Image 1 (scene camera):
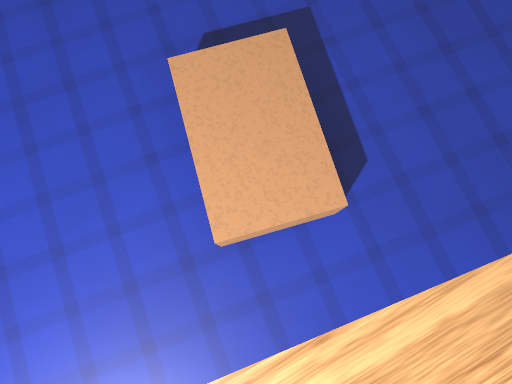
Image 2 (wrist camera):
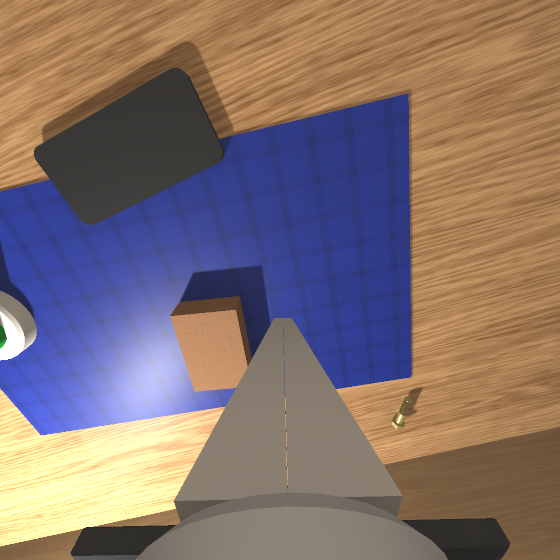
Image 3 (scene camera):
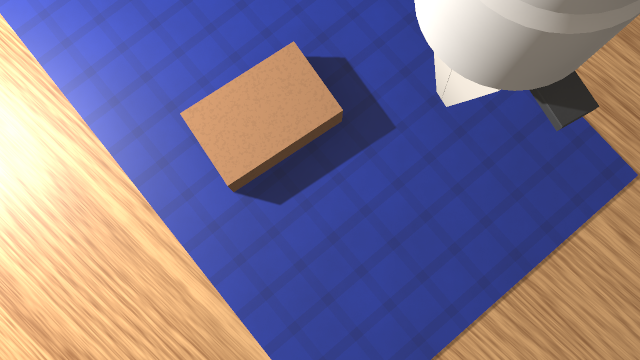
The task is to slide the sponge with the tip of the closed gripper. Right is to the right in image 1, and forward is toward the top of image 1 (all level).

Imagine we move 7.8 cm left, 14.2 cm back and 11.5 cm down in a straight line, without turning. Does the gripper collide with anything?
Yes.
